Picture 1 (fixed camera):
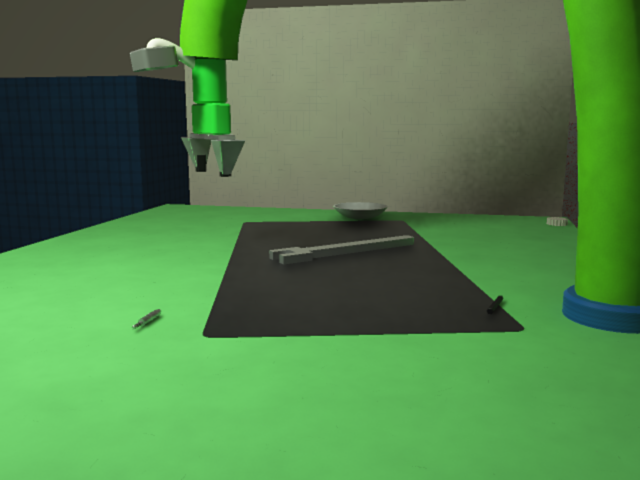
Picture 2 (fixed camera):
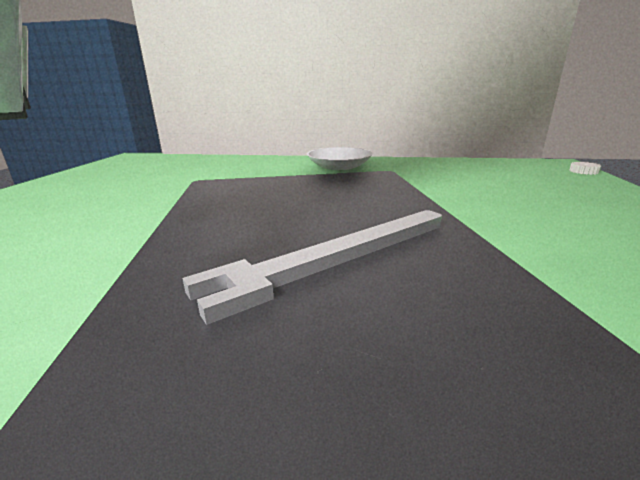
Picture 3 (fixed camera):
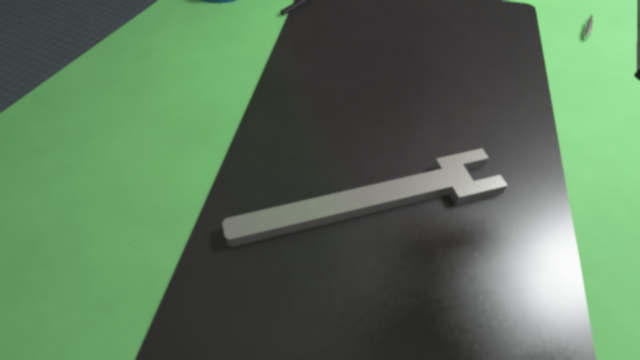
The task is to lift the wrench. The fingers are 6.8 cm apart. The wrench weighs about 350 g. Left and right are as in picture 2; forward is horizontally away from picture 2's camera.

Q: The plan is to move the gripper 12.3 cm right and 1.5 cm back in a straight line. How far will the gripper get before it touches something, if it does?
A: All the way
